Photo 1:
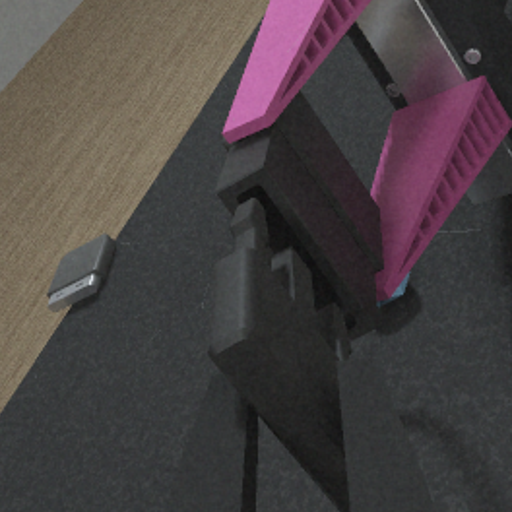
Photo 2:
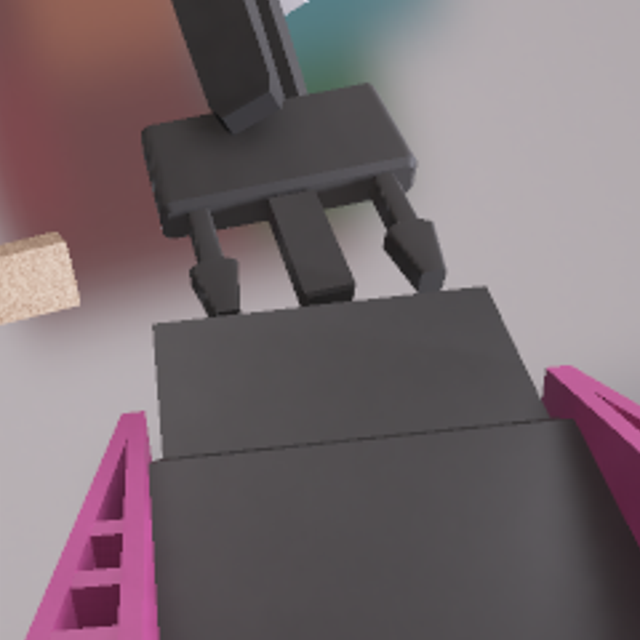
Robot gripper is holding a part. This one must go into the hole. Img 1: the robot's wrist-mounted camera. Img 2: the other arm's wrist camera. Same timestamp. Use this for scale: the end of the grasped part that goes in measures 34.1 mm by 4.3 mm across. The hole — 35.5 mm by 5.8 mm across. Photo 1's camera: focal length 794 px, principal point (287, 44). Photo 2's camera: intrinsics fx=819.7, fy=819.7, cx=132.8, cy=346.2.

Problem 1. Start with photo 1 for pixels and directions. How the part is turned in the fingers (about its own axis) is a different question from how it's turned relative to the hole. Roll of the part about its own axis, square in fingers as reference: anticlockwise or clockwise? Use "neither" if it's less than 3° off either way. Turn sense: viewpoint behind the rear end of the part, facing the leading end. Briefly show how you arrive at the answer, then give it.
Across its leading end, its midline runs from (281, 268) to (300, 257)
Square in the fingers, that would run from (279, 264) to (302, 261)
So it's rolled about 26° anticlockwise
=> Anticlockwise

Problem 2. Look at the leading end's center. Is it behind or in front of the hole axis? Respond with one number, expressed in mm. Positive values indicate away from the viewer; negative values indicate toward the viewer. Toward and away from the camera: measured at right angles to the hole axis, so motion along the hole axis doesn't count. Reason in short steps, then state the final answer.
Photo 1: leading end at (290, 262), hole at (297, 262)
Photo 2: leading end at (330, 301), hole at (314, 333)
Let g be the gap along the axis, d the offset away from photo 1's camera, and s the offset to the right in photo 1
s ≈ -1.3 mm
In photo 1 it looks 0.2 mm out along the axis: 0.53 g + 0.85 d + 0.01 s = 0.2
In photo 2 it looks 3.5 mm out along the axis: 0.75 g - 0.3 d + 0.59 s = 3.5
Solving: g = 4.6 mm, d = -2.6 mm
=> -2.6

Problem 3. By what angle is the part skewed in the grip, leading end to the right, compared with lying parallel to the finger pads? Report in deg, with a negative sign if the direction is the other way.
-2

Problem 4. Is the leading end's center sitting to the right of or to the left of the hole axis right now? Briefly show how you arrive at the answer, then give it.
Leading end at (290, 262), hole at (297, 262)
Gap along the axis ≈ 4.7 mm
Pushed straight in, it lands at (292, 249)
Its miss has a component of 6.8 px to the left
Scale that way ≈ 5.24 px/mm
Offset = 6.8 / 5.24 = 1.3 mm
=> Left

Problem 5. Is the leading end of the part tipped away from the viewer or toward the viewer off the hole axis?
Toward

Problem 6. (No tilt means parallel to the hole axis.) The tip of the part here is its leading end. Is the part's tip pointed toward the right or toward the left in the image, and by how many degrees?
Toward the left, 7°

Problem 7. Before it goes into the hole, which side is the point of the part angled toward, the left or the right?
It's angled toward the left.
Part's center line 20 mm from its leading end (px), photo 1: (296, 335)
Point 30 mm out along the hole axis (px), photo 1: (285, 367)
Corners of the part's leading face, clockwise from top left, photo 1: (234, 208), (255, 196), (343, 314), (324, 324)
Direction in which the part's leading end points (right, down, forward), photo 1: [-0.04, -0.33, 0.94]
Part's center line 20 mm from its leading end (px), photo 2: (289, 201)
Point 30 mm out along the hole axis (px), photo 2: (277, 191)
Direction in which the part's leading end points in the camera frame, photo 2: [0.15, 0.77, -0.63]
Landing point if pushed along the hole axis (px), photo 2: (337, 327)

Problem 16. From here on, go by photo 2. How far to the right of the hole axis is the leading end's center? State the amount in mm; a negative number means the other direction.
2.9

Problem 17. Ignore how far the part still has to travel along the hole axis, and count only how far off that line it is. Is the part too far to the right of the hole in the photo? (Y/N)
Y
